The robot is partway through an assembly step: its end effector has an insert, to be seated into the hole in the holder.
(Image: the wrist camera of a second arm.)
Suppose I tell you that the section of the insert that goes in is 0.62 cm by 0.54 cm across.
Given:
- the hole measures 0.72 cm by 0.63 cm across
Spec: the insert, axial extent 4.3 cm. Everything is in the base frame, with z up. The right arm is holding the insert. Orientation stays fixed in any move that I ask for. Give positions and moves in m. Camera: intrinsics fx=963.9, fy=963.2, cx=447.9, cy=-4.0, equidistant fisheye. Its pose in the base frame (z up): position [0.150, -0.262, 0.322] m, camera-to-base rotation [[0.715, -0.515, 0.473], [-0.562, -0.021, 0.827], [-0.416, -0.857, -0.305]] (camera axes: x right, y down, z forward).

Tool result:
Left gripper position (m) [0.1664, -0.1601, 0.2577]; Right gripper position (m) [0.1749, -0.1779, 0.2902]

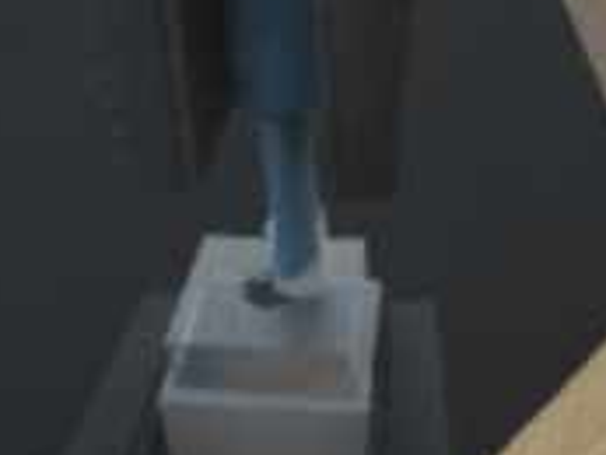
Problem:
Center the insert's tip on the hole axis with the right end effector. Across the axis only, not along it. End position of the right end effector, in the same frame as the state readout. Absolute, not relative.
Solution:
[0.1728, -0.1751, 0.2918]
